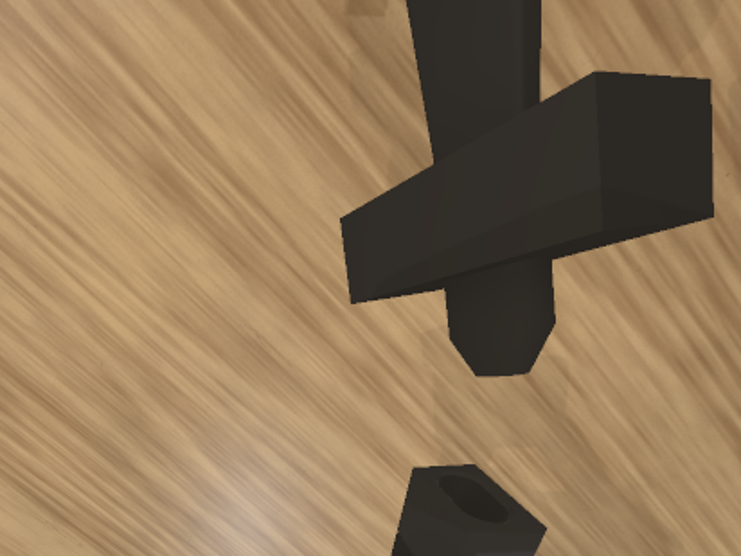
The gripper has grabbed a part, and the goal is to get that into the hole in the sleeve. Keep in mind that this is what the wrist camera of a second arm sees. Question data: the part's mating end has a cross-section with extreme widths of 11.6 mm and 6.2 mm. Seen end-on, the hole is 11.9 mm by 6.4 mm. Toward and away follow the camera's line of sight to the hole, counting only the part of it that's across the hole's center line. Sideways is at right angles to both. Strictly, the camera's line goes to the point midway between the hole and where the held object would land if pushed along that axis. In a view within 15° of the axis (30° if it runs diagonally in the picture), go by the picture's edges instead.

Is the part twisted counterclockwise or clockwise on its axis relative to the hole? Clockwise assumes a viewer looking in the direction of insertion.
counterclockwise

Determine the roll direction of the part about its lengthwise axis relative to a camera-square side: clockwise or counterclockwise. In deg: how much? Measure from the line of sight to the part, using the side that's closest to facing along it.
clockwise, 33°

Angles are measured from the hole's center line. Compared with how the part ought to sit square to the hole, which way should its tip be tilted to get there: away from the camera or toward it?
Away from the camera

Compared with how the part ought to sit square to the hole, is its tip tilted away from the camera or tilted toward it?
Toward it

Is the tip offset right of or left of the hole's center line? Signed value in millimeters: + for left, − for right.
1

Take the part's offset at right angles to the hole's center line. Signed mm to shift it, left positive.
-1 mm

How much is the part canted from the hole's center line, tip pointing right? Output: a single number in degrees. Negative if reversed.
18

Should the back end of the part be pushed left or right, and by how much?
Right, 18°

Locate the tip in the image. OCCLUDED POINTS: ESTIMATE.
[501, 374]

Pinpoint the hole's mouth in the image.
[472, 494]

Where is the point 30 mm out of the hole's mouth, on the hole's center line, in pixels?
[540, 300]

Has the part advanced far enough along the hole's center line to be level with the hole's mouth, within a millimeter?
no

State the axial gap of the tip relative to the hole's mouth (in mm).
20 mm

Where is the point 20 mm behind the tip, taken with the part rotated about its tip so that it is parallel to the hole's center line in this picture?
[558, 204]

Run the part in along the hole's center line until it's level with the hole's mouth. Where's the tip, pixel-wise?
[461, 496]

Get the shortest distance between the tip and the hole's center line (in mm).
2 mm
